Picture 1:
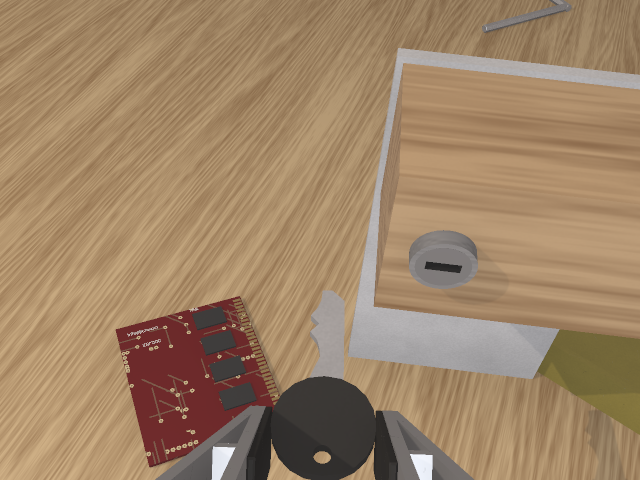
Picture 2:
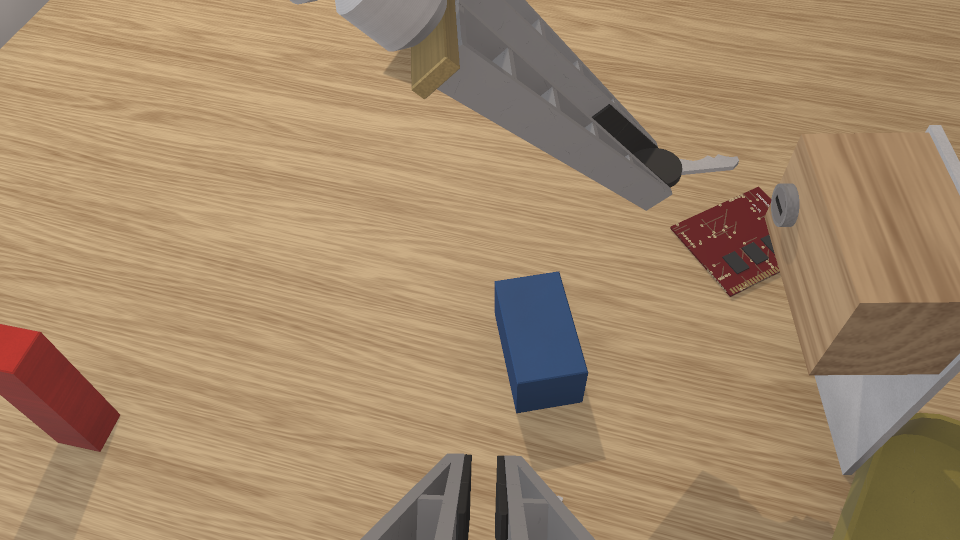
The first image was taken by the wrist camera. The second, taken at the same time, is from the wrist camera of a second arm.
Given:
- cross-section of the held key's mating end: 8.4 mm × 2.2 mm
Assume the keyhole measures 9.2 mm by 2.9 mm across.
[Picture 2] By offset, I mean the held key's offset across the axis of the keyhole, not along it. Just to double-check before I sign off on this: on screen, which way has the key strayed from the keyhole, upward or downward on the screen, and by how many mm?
Upward, 18.5 mm

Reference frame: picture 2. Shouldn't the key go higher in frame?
No

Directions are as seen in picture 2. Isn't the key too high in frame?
Yes

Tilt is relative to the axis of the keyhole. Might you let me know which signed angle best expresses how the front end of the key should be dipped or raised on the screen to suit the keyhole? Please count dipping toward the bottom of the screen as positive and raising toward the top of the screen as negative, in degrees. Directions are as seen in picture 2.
+5.0°

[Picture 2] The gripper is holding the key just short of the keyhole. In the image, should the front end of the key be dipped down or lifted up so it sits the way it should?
down

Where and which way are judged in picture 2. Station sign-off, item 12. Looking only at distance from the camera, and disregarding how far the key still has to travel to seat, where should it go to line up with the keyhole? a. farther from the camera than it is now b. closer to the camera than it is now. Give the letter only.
b

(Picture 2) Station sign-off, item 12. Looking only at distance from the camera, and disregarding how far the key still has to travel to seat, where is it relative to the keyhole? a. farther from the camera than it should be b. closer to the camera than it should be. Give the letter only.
a

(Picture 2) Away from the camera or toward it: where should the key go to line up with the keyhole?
Toward it
